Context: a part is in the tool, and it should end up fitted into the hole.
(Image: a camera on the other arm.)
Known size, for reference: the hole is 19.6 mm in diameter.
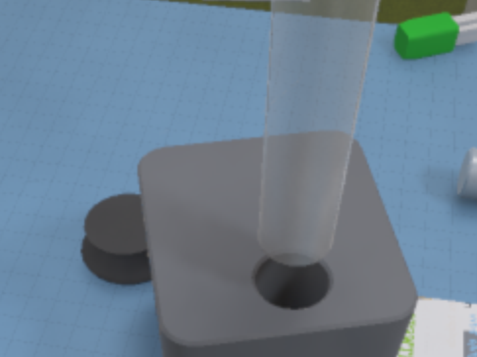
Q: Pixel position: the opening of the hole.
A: (292, 278)

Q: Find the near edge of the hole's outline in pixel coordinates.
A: (288, 307)

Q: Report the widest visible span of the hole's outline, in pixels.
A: 75 px

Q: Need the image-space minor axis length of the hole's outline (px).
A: 56 px

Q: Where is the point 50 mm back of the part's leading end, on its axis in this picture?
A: (321, 29)

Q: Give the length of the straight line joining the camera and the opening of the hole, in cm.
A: 18.1 cm

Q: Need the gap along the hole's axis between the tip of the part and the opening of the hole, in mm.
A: 12.8 mm

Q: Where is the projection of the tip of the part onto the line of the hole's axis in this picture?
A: (297, 241)

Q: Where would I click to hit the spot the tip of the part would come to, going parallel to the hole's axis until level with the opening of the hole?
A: (290, 278)
